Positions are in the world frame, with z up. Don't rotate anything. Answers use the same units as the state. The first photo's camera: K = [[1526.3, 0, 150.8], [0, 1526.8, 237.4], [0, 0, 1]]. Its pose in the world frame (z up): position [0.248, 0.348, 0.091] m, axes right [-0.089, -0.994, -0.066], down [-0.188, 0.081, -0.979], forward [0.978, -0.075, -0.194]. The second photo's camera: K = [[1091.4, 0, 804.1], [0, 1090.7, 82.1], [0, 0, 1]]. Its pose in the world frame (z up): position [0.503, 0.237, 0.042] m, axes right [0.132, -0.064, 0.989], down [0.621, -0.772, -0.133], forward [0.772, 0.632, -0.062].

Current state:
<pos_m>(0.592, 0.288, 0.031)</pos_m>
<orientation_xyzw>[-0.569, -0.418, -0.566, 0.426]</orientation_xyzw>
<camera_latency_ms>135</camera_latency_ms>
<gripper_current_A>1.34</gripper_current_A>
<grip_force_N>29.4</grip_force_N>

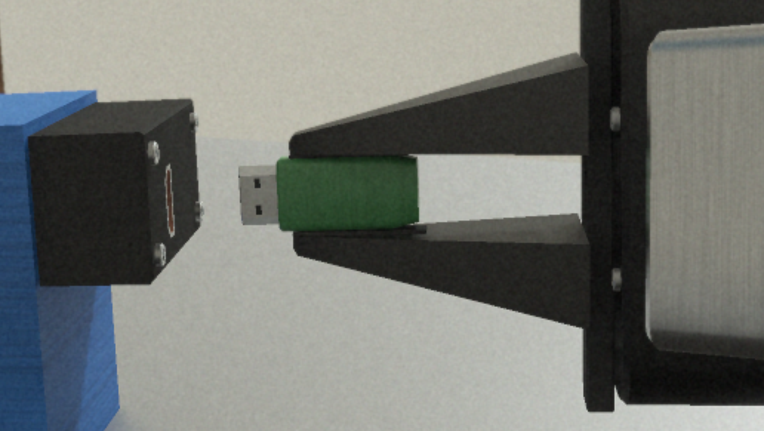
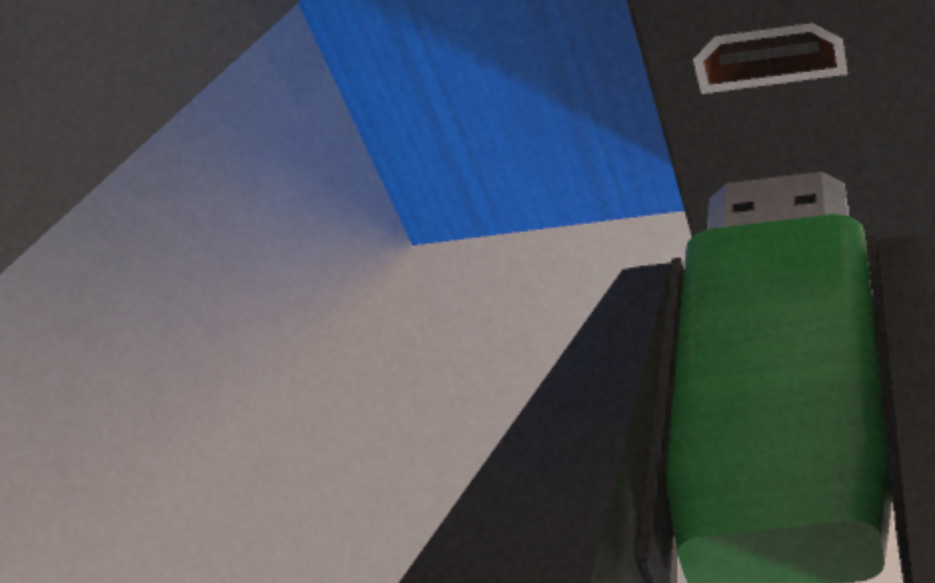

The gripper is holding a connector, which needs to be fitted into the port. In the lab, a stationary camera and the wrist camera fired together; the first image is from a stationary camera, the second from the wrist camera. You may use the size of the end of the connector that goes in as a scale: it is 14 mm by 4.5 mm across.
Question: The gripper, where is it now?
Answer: (0.592, 0.288, 0.031)
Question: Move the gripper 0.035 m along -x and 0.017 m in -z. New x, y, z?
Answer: (0.557, 0.288, 0.014)
